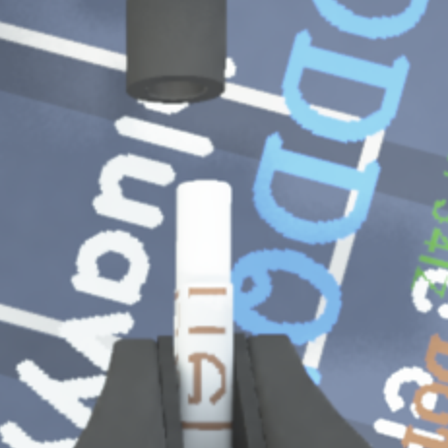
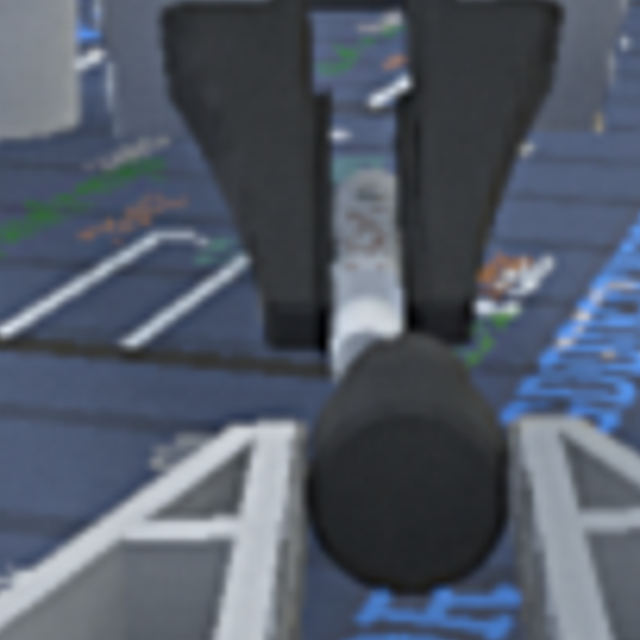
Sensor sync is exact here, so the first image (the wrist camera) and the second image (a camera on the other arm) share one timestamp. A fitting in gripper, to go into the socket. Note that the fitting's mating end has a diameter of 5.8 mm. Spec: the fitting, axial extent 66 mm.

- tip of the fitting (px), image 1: (203, 186)
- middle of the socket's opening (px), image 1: (175, 90)
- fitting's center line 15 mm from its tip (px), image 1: (202, 323)
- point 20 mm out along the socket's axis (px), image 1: (174, 273)
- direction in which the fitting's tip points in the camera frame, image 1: [0.00, -1.00, -0.03]
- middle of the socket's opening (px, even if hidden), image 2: (405, 401)
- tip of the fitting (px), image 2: (367, 362)
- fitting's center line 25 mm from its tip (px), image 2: (368, 291)
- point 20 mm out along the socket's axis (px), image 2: (404, 335)
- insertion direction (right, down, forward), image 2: [-0.02, 0.20, -0.98]
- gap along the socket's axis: 10.5 mm
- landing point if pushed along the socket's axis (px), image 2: (365, 398)
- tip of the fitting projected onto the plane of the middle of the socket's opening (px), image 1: (204, 89)

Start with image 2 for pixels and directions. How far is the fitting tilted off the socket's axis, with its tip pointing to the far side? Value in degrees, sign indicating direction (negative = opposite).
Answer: +0.1
